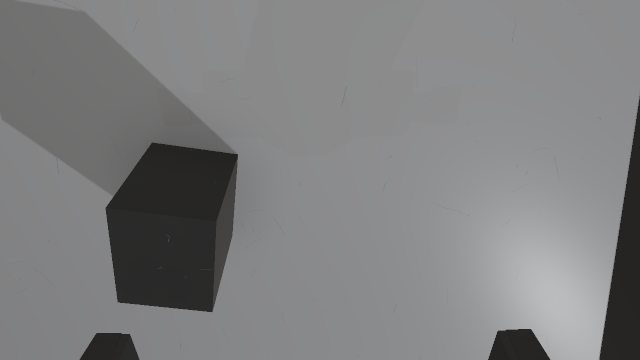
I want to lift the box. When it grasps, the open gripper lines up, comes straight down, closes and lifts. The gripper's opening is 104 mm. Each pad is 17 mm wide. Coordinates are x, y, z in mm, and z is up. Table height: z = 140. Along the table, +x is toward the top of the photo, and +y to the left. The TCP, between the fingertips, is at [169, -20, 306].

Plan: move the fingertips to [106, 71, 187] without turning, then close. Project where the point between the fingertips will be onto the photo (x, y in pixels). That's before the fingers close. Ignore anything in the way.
[165, 246]

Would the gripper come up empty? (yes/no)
no

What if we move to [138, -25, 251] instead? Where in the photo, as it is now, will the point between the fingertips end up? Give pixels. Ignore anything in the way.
[326, 286]

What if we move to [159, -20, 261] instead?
[315, 268]
